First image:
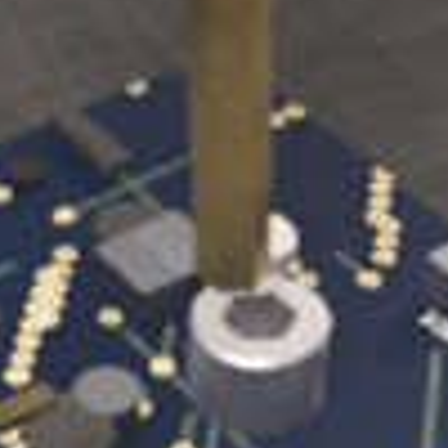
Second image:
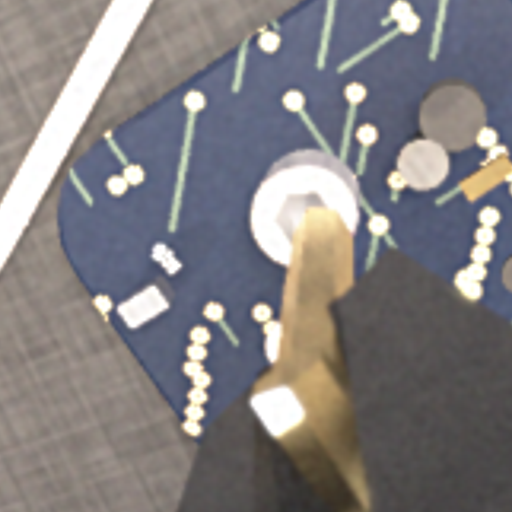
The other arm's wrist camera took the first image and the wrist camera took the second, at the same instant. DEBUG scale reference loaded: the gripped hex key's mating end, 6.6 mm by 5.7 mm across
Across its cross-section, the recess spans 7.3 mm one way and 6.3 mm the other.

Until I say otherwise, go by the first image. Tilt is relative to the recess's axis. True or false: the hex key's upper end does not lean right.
true
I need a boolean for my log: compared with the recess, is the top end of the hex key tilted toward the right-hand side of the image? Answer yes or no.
no
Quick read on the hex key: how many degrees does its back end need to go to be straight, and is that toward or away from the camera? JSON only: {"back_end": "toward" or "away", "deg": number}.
{"back_end": "away", "deg": 2}
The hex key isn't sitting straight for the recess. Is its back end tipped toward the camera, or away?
Toward
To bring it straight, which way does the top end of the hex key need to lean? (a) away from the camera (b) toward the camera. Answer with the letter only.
a
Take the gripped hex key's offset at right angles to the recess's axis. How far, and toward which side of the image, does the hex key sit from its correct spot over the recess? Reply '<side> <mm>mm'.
left 2.5mm
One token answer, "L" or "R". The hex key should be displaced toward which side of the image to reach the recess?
R
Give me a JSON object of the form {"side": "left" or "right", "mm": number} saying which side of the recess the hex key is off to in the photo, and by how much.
{"side": "left", "mm": 2.5}
